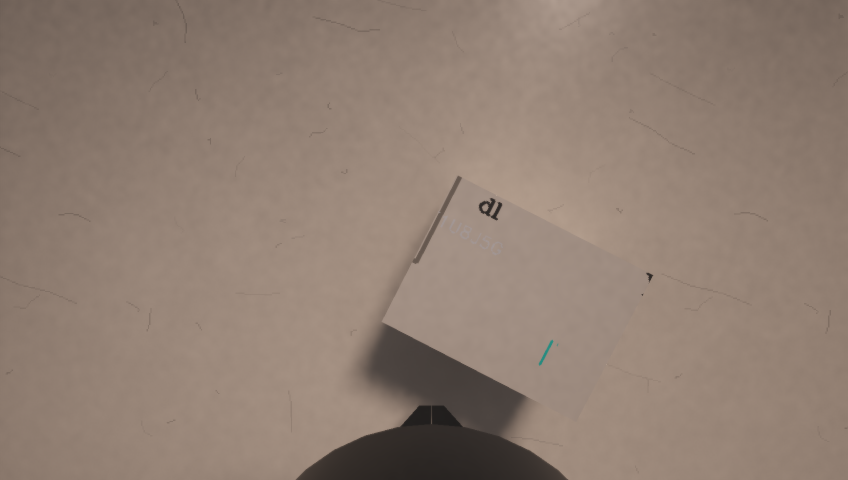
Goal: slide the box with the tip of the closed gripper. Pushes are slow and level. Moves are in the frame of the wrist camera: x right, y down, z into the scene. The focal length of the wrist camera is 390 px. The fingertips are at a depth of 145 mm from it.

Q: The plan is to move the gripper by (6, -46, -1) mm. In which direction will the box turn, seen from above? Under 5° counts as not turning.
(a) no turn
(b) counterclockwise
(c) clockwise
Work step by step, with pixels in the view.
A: The push goes from (431, 414) to (449, 290).
In the view, it goes mostly up.
The center of mass is at (504, 289). Projected to the push's height, it's at (499, 285).
The push's line passes left of the center of mass.
Pushing up, left of the center of mass, turns it clockwise.
Answer: c

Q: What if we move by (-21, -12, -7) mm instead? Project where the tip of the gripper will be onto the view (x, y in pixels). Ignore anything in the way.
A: (372, 389)

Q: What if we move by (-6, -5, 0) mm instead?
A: (414, 402)

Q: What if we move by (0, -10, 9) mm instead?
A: (431, 378)
